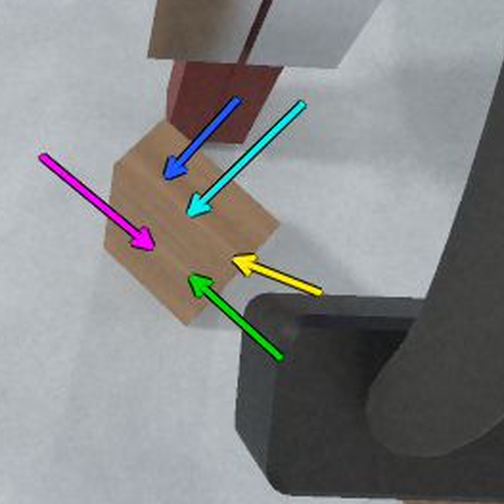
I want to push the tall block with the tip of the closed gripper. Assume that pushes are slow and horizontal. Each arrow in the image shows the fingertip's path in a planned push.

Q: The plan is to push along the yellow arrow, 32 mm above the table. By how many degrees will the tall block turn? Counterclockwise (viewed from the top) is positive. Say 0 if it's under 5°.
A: 0

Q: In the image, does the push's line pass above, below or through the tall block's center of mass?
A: Through it
